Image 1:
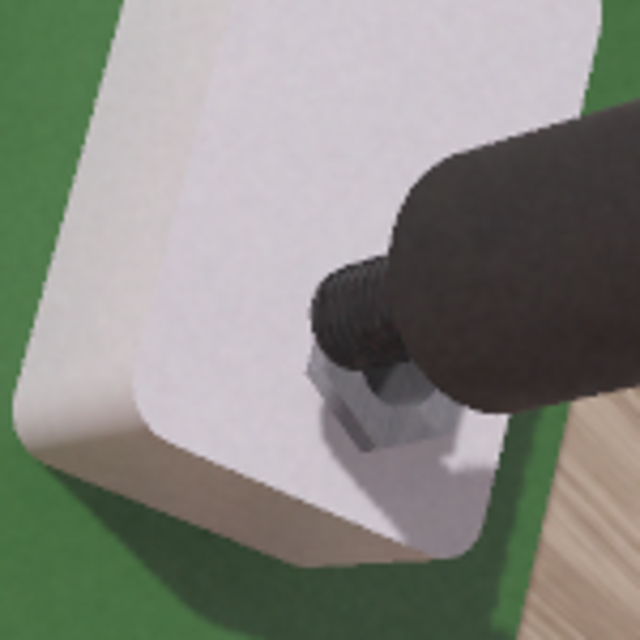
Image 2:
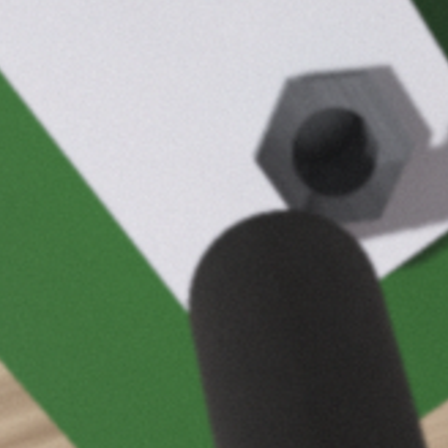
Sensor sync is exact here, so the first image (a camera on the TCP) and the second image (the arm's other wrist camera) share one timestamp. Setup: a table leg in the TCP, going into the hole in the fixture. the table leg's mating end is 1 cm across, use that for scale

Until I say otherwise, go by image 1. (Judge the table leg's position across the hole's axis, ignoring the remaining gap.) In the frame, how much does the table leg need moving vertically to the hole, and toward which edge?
4.4 mm, toward the bottom edge
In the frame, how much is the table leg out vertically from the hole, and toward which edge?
4.4 mm, toward the top edge
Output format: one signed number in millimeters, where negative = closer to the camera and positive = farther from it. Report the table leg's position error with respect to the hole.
-12.6
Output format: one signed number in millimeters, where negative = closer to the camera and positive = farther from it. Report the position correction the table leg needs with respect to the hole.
12.6
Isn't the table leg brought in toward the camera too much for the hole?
Yes
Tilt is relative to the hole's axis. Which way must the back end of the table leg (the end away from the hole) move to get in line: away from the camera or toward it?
Away from the camera
